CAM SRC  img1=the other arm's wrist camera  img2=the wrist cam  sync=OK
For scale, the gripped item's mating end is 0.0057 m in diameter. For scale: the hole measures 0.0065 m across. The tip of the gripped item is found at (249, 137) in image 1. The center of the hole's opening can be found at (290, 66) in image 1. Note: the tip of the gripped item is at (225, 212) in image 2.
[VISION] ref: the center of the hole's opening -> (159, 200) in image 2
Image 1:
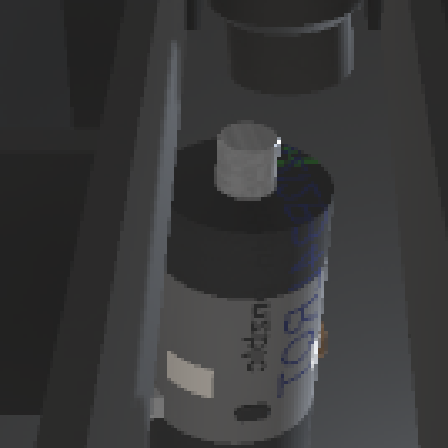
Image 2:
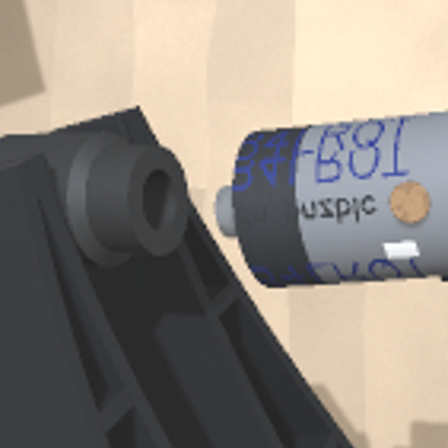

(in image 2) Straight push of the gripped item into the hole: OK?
No. Swing the gripped item's back end 4 degrees down in the image and 6 degrees towards the camera, pivoting on its leading end. Shift the gripped item 1 mm up in the image and 5 mm towards the camera. Then guide it straight in.
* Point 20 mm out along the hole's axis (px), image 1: (299, 252)
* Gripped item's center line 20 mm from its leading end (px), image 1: (235, 316)
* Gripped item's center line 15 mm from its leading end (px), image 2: (352, 202)
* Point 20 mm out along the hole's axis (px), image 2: (321, 200)
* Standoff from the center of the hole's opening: 6 mm
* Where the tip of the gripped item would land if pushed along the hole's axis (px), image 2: (184, 211)
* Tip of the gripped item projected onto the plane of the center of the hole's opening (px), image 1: (245, 81)
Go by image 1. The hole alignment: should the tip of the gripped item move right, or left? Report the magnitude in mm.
4 mm right
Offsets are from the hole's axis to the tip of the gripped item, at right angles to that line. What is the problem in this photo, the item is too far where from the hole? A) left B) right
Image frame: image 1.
A
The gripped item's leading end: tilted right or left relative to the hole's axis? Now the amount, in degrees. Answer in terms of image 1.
7 degrees right
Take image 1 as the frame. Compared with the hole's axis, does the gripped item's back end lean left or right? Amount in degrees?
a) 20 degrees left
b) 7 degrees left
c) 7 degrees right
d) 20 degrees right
b
